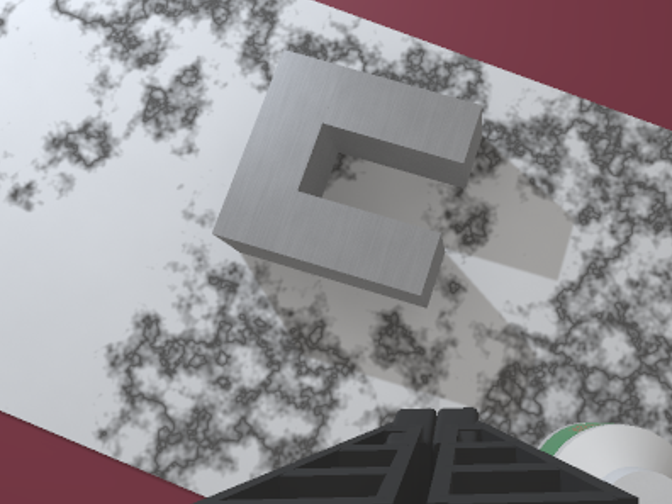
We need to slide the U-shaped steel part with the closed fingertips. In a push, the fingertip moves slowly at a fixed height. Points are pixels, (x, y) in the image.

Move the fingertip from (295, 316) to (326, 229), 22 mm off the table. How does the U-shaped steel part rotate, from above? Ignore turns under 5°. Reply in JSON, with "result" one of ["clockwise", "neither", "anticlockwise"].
{"result": "neither"}
